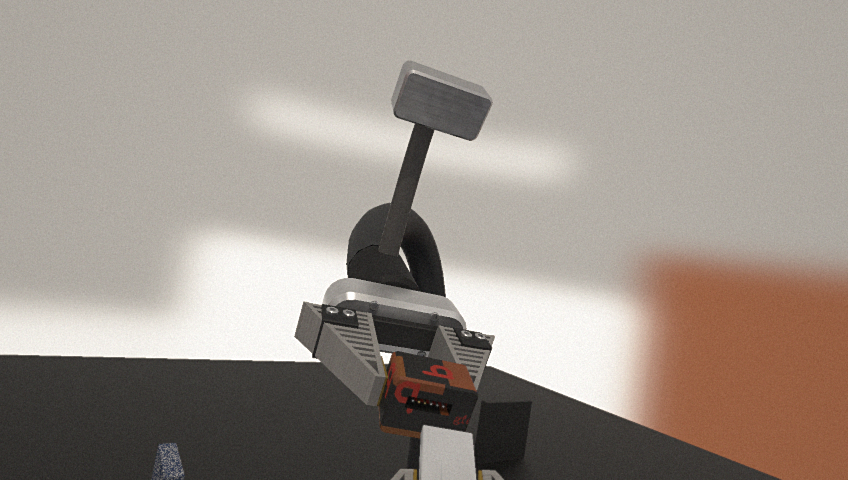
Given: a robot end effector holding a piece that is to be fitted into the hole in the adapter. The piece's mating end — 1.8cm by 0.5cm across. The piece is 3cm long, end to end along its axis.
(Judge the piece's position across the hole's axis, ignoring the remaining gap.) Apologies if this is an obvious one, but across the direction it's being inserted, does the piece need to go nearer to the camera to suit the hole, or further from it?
nearer

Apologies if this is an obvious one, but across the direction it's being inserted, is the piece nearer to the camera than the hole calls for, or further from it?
further

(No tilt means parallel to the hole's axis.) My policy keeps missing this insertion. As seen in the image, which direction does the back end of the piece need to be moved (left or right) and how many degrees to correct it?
Right, 11.1 degrees

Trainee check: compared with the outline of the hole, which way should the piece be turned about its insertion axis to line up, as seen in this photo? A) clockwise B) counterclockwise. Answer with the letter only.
A

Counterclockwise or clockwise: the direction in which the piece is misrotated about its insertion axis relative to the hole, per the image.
counterclockwise

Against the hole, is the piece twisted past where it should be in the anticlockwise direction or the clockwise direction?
anticlockwise

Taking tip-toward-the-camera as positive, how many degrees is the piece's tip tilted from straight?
7.3 degrees

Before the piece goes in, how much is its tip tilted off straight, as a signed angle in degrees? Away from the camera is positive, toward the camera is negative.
-7.3°

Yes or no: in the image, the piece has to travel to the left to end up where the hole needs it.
Yes

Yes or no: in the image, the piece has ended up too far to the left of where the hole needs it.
No
